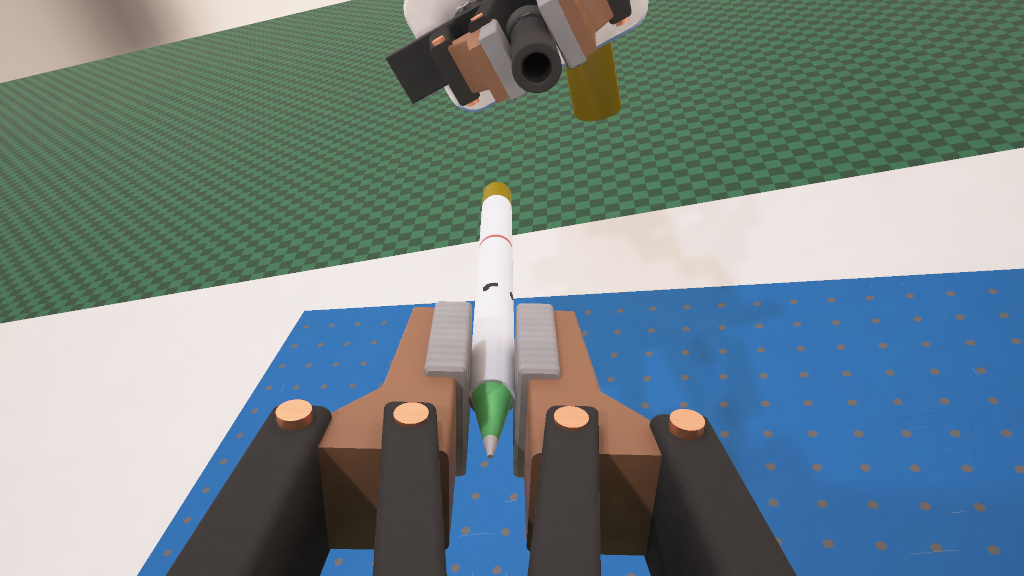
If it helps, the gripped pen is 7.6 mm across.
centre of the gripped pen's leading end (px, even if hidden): (497, 194)
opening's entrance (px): (536, 68)
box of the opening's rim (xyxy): [522, 53, 551, 83]
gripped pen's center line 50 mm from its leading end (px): (494, 279)
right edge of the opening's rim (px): (551, 67)
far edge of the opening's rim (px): (537, 83)
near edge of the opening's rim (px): (536, 53)
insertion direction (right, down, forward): [0.00, -0.47, 0.88]
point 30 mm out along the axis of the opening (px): (541, 95)
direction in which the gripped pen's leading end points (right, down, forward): [0.00, -0.47, 0.88]
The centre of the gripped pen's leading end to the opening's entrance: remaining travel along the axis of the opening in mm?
Can't tell exactly from nearly end-on: about 7 to 29 mm. A look from the side would settle it.
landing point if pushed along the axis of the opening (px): (497, 172)
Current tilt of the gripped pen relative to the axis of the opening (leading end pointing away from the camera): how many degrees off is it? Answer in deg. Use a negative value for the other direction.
0
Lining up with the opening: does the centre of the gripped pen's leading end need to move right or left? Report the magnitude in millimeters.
right, 12 mm
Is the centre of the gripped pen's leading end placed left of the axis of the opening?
yes
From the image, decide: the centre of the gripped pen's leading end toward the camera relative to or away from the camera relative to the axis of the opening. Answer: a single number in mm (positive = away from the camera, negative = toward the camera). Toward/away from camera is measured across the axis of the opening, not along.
29
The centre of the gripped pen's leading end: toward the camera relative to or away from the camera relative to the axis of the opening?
away
